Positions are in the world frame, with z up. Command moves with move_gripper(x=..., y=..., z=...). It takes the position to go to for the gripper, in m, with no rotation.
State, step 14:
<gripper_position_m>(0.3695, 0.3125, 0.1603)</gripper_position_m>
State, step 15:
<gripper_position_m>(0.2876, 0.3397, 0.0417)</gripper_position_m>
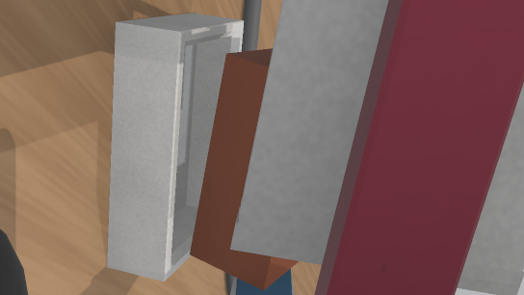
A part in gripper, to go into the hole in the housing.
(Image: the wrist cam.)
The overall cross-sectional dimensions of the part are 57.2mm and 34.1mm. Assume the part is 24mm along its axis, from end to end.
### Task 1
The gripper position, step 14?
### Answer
(0.3695, 0.3125, 0.1603)

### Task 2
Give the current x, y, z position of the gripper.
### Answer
(0.2876, 0.3397, 0.0417)
